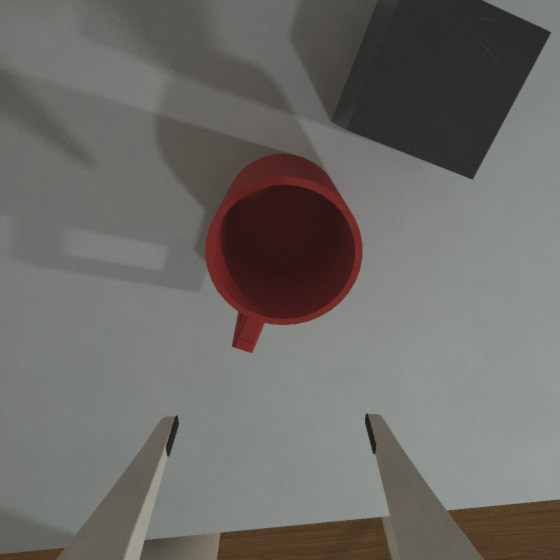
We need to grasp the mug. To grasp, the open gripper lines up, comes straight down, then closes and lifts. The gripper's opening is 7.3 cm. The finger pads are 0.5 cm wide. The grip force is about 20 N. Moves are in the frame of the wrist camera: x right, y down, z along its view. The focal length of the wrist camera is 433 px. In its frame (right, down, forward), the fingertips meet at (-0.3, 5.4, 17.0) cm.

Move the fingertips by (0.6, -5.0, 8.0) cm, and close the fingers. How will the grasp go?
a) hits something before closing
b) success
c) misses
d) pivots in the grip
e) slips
b
